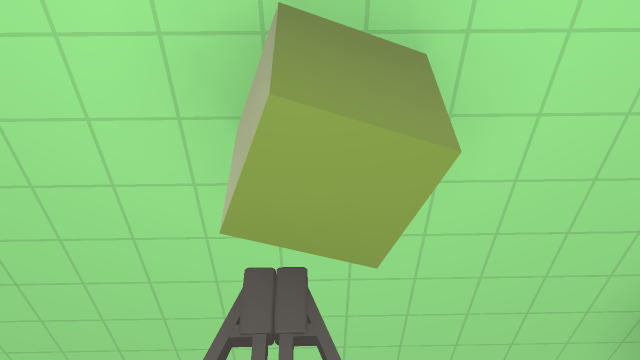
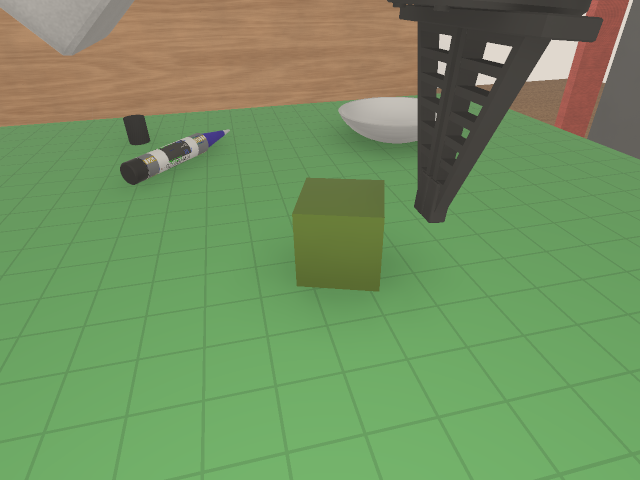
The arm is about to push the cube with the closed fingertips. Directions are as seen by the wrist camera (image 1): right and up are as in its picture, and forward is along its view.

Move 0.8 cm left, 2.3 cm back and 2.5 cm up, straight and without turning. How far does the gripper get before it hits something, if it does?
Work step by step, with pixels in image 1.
Path of the gripper's tip: (276, 274) to (234, 185)
Height above the table: 3.1 cm to 3.1 cm
After 1.7 cm, a finger hits the cube at (287, 225).
Answer: About 1.7 cm
